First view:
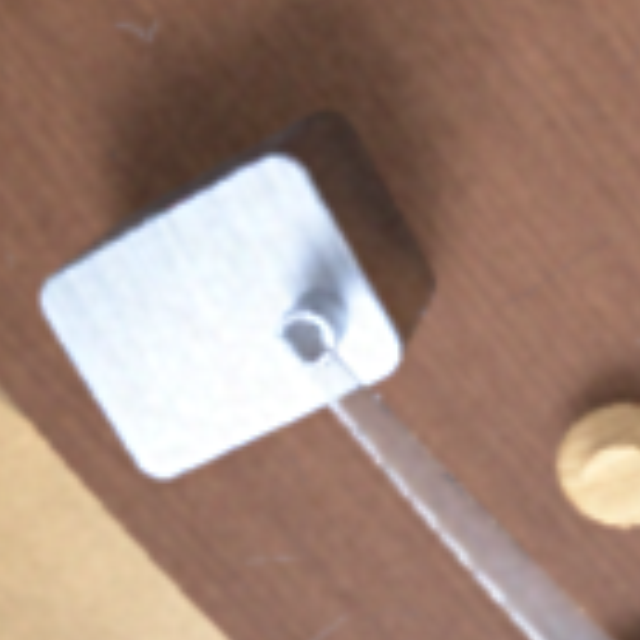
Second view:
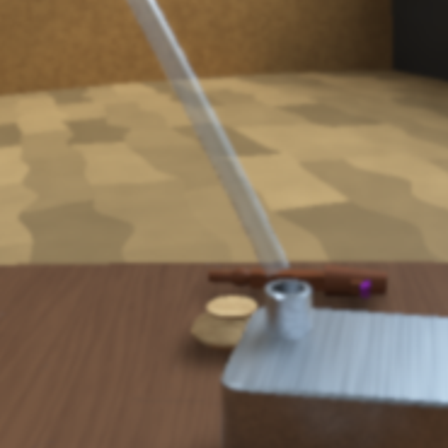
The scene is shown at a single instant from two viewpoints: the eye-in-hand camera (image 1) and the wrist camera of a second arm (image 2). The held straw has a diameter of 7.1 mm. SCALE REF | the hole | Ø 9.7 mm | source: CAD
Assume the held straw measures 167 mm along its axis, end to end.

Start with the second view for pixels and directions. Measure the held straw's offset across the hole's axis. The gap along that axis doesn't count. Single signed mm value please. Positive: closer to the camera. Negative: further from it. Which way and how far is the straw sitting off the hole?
4
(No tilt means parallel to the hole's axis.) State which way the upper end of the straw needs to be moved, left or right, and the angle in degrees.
Right, 26 degrees
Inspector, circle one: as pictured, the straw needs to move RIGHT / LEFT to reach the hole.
Right
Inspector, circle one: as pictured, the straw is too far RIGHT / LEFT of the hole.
Left
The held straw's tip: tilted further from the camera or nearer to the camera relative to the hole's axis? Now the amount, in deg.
20° nearer
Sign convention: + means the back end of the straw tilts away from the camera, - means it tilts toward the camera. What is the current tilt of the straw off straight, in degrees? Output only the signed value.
+20
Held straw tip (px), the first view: (293, 331)
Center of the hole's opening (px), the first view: (304, 341)
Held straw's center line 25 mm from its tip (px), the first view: (332, 376)
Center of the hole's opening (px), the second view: (288, 288)
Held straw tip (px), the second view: (278, 271)
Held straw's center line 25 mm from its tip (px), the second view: (238, 190)
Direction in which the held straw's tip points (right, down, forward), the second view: [0.43, 0.90, -0.03]
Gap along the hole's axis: 6 mm
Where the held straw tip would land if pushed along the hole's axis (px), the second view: (278, 292)
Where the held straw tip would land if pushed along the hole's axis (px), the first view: (302, 319)
